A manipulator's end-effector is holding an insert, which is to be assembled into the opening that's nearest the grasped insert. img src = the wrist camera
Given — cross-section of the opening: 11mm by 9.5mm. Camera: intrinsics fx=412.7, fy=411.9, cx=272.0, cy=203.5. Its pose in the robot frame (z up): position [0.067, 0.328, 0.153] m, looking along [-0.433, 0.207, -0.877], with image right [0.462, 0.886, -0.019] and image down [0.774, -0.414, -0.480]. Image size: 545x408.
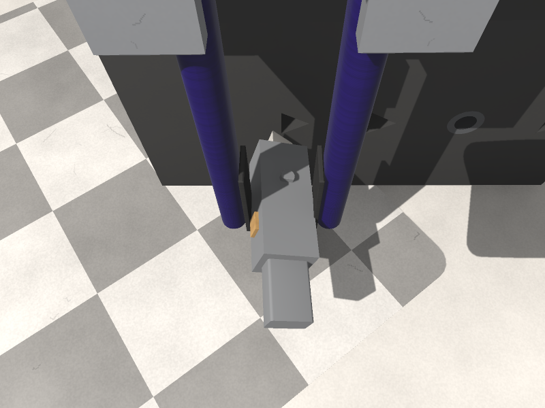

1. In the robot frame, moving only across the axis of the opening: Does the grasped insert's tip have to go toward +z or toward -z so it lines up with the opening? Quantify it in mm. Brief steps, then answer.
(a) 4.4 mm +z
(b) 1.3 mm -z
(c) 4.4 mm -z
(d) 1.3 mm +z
Move to the right ≈ 4.9 mm, along [0.47, 0.88, 0.01]
Move away from the viewer ≈ -4.4 mm, along [0.00, 0.01, -1.00]
z: 4.9 × 0.01 + -4.4 × -1.0 = 4.4 mm
Final answer: a

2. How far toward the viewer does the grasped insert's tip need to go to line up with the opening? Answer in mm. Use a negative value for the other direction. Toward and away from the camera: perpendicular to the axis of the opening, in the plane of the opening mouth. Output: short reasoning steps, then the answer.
Leading end at [276, 140], opening at [290, 123]
Gap along the axis ≈ 3.7 mm
Pushed straight in, it lands at [276, 131]
Its miss has a component of 8.1 px away from the viewer
Scale that way ≈ 1.85 px/mm
Offset = 8.1 / 1.85 = 4.4 mm
Final answer: +4.4

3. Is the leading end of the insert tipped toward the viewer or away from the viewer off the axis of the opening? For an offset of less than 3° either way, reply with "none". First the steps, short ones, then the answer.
Leading end at [276, 140]
50 mm back along its center line: [285, 277]
If it were straight, that would be at [275, 279]
The difference has a component of 1.4 px toward the viewer
At about 1.12 px/mm, that's 1.4 / 1.12 = 1.2 mm
Its back end leans asin(1.2 / 50) = 1° that way, so its leading end points away from the viewer
Final answer: none

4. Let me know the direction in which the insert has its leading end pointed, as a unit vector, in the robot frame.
[-0.91, 0.42, -0.03]

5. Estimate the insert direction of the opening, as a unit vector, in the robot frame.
[-0.88, 0.47, 0.00]

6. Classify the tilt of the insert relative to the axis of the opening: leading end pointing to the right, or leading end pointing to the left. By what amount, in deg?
3° left

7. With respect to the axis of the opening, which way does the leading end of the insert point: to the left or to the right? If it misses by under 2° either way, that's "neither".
Left

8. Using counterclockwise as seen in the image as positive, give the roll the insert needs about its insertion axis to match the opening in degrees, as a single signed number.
17

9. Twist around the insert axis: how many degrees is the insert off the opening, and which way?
17°, clockwise
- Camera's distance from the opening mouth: 14.3 cm
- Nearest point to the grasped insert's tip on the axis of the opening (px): [290, 132]
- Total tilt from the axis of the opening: 4°
